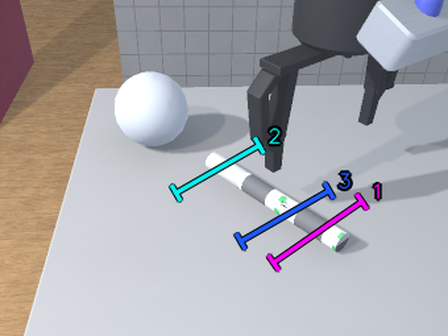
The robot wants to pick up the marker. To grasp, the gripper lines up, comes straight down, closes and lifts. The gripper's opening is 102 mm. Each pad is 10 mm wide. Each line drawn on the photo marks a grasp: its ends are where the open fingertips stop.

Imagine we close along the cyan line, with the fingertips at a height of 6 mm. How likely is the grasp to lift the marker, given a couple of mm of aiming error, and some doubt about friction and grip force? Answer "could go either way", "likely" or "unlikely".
likely
